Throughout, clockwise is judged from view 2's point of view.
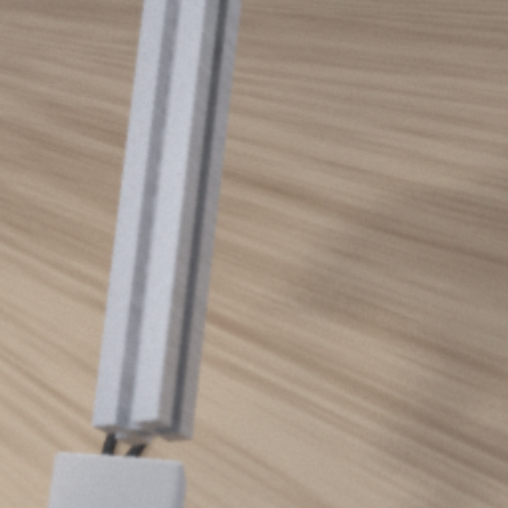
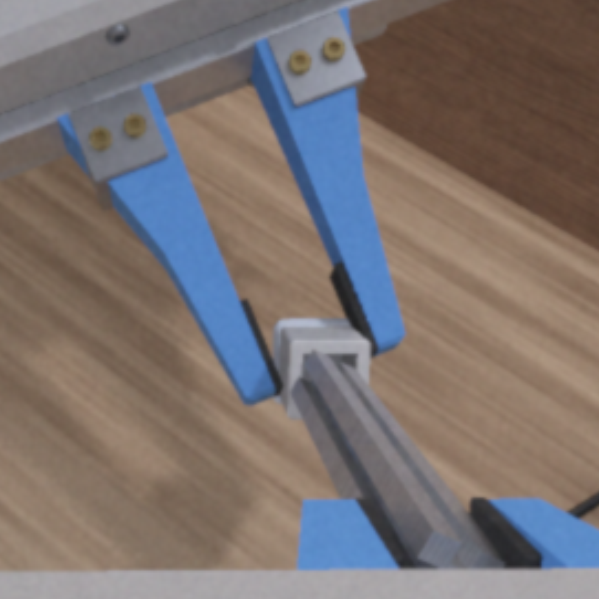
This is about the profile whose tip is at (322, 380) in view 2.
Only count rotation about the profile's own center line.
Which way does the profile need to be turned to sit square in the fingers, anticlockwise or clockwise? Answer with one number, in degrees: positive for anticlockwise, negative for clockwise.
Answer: 26
